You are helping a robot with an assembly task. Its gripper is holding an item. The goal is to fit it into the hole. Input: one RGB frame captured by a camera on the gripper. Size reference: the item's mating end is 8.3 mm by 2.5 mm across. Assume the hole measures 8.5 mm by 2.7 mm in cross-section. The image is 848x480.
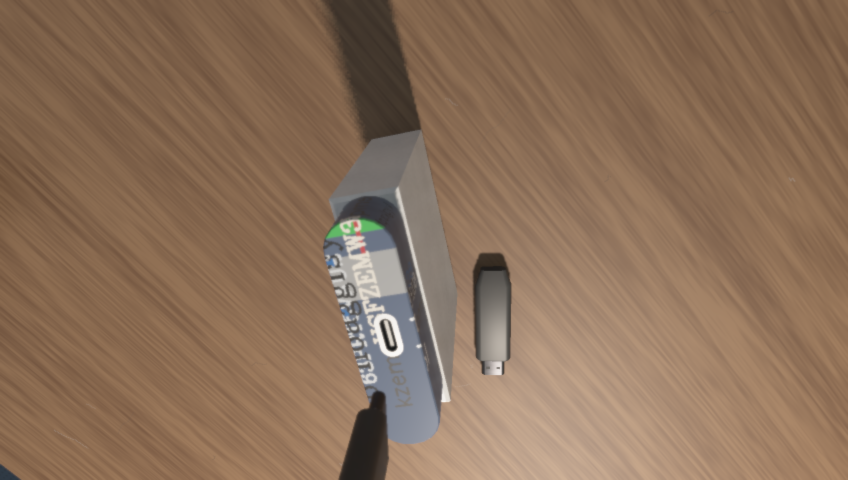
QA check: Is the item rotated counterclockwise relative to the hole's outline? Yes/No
No
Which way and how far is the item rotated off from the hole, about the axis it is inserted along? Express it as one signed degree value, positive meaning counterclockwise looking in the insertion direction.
-12°
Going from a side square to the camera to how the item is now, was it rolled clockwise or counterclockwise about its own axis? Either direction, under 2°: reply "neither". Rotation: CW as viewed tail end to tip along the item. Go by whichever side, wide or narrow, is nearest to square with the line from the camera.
counterclockwise
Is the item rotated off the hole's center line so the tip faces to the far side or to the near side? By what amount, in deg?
0°
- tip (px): (379, 408)
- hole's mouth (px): (388, 335)
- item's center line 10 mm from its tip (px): (370, 448)
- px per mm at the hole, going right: 4.6
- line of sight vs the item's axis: 40°
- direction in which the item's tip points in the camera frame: [0.09, -0.38, 0.92]
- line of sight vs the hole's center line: 34°
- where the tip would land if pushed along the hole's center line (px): (396, 336)
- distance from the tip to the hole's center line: 1.8 mm
